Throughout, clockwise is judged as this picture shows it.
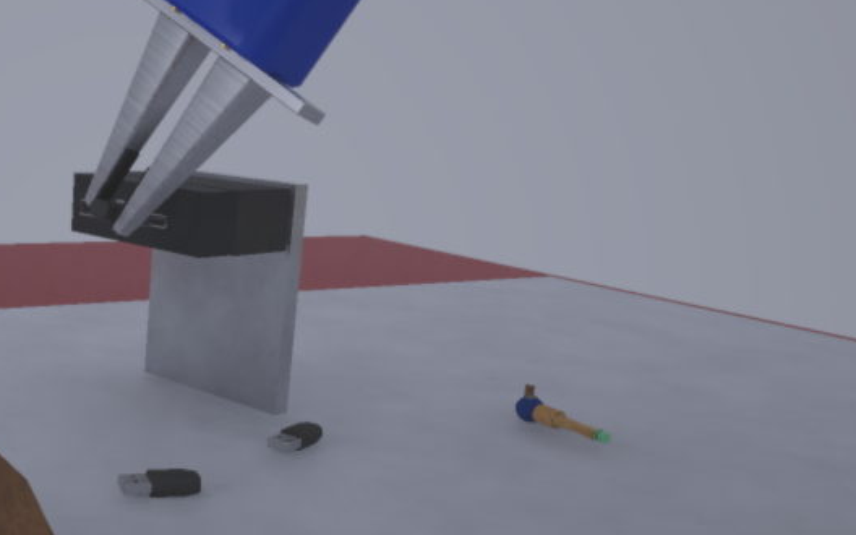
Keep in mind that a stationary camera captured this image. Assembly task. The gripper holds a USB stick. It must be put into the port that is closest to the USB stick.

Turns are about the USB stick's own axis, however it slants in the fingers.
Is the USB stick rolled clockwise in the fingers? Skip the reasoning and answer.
no

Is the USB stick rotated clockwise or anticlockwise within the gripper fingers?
anticlockwise

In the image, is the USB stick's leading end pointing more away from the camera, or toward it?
away
